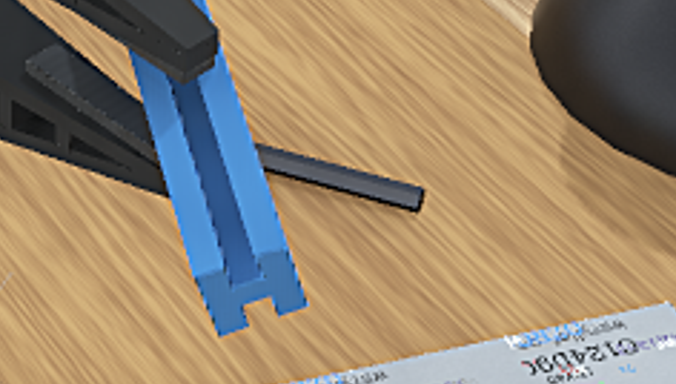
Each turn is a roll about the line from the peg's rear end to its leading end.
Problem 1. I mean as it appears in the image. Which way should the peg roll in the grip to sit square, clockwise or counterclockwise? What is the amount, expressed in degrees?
clockwise, 20 deg
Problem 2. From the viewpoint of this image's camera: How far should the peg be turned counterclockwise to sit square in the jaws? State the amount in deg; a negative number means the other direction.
-20
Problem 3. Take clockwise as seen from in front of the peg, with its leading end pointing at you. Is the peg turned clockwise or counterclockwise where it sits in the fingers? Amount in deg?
counterclockwise, 20 deg
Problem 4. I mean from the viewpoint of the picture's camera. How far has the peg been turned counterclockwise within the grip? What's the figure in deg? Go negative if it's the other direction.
20
